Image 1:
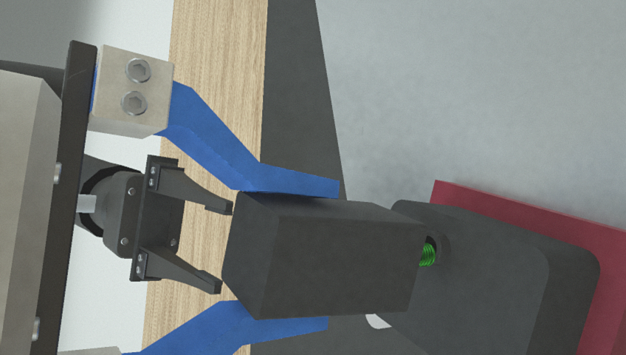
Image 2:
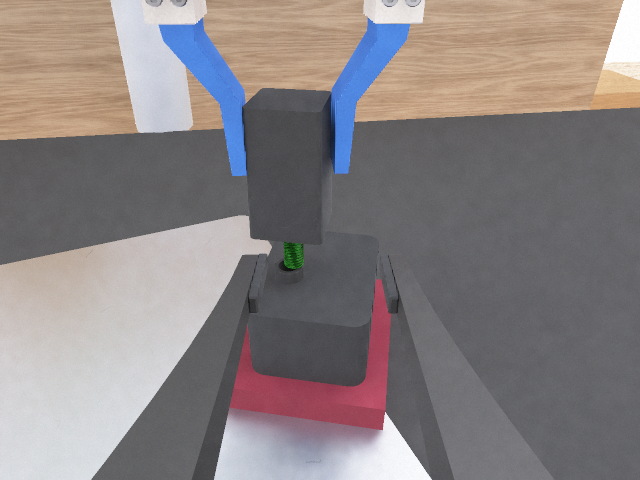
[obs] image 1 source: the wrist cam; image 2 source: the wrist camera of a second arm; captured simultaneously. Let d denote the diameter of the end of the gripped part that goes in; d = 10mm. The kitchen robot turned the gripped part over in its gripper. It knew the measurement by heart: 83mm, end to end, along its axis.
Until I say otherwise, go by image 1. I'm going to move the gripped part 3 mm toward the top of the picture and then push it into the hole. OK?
Yes. It's already straight, so go ahead.
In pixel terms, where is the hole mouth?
(426, 248)
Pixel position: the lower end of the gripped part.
(426, 254)
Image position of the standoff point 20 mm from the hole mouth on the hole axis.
(392, 246)
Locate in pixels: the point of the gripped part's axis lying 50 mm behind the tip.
(331, 252)
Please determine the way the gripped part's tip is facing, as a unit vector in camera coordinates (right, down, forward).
[0.82, 0.12, 0.55]
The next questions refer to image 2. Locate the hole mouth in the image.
(288, 265)
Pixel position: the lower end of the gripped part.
(294, 263)
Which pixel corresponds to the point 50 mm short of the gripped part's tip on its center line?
(291, 172)
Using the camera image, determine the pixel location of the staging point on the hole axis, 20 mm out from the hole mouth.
(287, 231)
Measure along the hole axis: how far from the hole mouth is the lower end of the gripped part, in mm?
0 mm
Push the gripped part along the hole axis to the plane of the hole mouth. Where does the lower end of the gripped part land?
(294, 264)
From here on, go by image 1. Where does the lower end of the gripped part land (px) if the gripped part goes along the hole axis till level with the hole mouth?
(427, 254)
